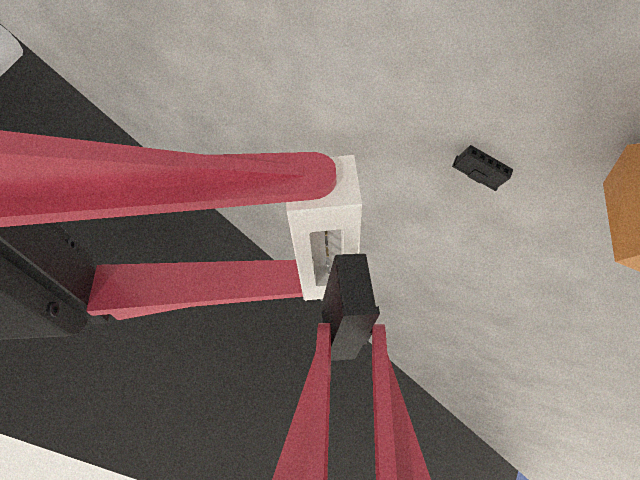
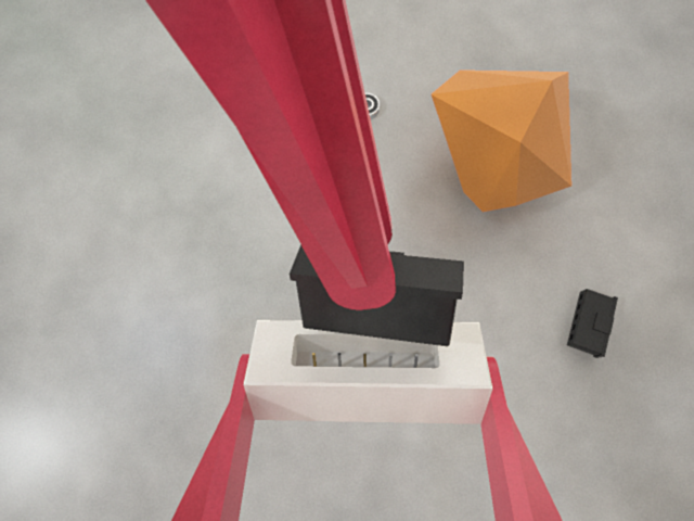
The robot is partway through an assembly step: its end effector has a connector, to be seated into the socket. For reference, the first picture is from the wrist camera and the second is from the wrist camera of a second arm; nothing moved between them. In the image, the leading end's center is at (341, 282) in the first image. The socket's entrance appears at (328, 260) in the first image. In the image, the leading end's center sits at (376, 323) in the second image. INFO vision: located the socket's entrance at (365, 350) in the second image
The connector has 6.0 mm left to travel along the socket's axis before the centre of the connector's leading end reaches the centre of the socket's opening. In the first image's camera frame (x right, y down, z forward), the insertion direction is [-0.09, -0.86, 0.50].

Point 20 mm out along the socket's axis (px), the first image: (335, 326)
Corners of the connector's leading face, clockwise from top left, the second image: (311, 301), (451, 318), (449, 348), (301, 329)
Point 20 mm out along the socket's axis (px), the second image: (365, 291)
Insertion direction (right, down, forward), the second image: [0.03, 0.71, 0.70]
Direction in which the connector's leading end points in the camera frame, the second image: [0.04, 0.73, 0.68]
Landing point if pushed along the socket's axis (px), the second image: (376, 339)
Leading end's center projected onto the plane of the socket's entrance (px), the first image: (339, 264)
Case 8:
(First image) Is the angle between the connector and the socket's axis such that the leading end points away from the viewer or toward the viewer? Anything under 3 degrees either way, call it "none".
none
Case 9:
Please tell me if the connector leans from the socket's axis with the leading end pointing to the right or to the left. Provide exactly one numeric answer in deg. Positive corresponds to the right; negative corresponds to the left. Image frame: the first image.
-1
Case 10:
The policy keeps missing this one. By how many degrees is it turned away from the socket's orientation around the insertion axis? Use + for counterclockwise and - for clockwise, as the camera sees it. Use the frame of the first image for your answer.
-9°
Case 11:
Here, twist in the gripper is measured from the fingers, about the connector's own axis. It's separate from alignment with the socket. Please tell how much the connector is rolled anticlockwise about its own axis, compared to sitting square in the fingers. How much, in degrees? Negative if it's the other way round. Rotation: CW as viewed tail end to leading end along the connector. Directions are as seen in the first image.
-10
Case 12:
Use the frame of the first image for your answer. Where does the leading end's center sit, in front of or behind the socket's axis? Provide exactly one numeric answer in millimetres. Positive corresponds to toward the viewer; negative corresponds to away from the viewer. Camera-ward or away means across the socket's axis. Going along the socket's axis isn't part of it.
-3
